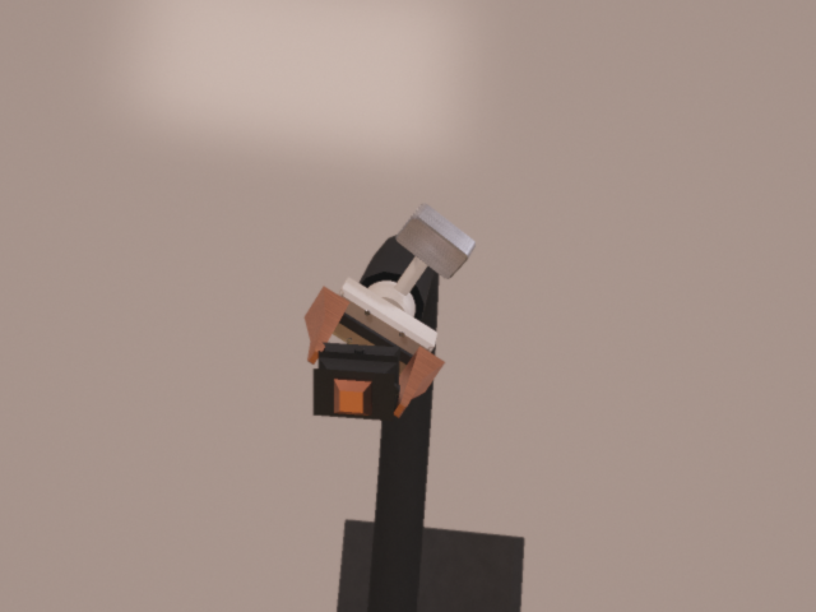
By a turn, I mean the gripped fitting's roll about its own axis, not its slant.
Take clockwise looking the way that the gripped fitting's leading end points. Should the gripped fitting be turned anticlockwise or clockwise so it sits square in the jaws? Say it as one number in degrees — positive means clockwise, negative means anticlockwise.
-30

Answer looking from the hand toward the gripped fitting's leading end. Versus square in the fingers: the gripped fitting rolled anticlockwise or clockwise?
clockwise

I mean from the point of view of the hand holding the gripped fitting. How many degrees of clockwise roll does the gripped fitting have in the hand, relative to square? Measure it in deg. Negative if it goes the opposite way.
30

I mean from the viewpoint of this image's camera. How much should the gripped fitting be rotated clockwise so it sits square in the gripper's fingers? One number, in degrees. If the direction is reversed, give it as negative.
30
